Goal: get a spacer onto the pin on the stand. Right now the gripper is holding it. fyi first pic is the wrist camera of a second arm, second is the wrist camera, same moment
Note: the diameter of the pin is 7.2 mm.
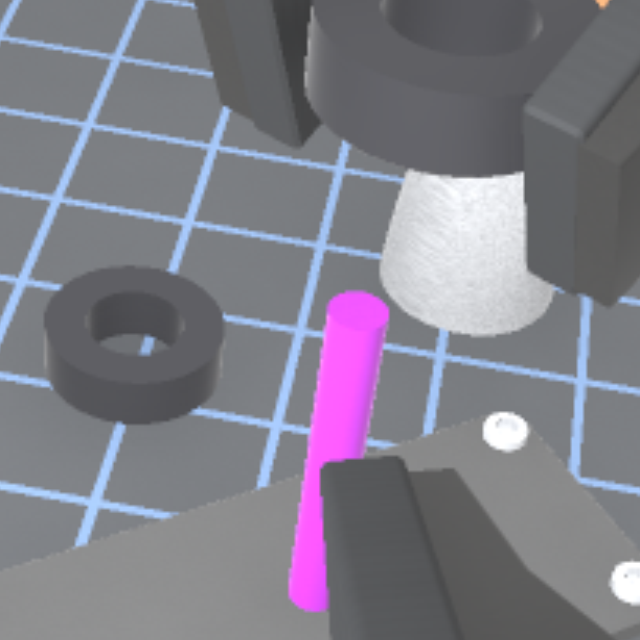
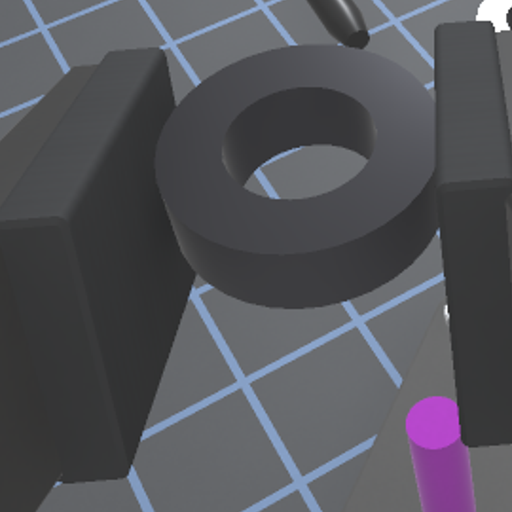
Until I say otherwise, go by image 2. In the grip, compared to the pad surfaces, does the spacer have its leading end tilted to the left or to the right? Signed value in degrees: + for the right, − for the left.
-1

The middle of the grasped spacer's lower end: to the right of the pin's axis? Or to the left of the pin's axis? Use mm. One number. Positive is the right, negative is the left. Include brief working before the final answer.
Leading end at (311, 198), pin at (435, 422)
Gap along the axis ≈ 36.0 mm
Pushed straight on, it lands at (357, 385)
Its miss has a component of 69.2 px to the left
Scale that way ≈ 8.22 px/mm
Offset = 69.2 / 8.22 = 8.4 mm
=> -8.4

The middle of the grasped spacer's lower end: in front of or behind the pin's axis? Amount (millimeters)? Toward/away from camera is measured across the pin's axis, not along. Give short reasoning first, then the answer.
Image 2: leading end at (311, 198), pin at (435, 422)
Image 1: leading end at (447, 95), pin at (358, 311)
Let g be the gap along the axis, d the offset away from image 2's camera, and s the offset to the right in image 2
s ≈ -8.4 mm
In image 2 it looks 24.3 mm out along the axis: 0.51 g + 0.86 d + 0.05 s = 24.3
In image 1 it looks 21.7 mm out along the axis: 0.78 g - 0.59 d + 0.22 s = 21.7
Solving: g = 35.9 mm, d = 7.5 mm
=> 7.5 mm behind

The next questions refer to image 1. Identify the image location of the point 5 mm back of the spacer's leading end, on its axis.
(455, 49)

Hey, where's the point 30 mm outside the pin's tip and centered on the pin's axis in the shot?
(394, 85)

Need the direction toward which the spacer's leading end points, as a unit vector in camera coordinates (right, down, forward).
[-0.08, 0.66, 0.75]

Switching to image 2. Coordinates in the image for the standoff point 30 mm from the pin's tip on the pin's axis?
(411, 272)

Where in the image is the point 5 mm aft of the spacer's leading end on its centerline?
(304, 166)

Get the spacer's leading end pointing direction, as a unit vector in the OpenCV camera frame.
[0.03, 0.69, 0.72]

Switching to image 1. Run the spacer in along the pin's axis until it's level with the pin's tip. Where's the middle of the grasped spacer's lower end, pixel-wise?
(395, 373)
